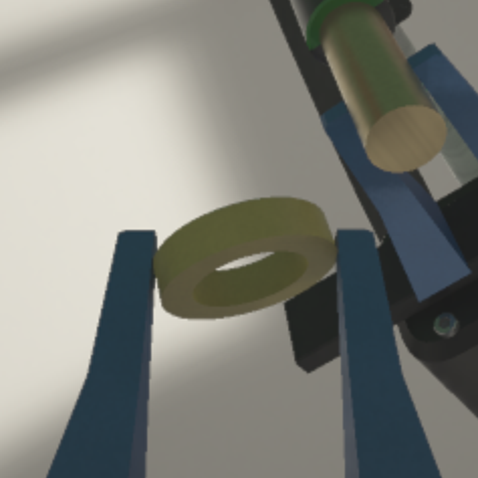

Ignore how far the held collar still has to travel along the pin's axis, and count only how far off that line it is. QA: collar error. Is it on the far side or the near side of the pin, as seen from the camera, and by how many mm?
Far side, 4.2 mm
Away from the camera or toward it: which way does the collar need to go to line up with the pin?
toward
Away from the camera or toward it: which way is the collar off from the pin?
away
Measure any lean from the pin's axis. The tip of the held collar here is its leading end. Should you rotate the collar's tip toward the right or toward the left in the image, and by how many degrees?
Toward the right, 3°
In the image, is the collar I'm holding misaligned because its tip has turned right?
No
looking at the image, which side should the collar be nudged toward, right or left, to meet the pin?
right
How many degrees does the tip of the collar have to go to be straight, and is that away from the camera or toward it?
21°, away from the camera
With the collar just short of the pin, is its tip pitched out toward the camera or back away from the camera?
Out toward the camera
